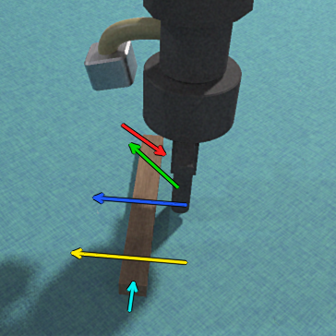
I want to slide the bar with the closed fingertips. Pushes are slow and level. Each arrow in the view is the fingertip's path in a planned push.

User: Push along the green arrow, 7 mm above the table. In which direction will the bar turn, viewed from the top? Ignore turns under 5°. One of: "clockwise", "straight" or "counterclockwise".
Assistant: counterclockwise
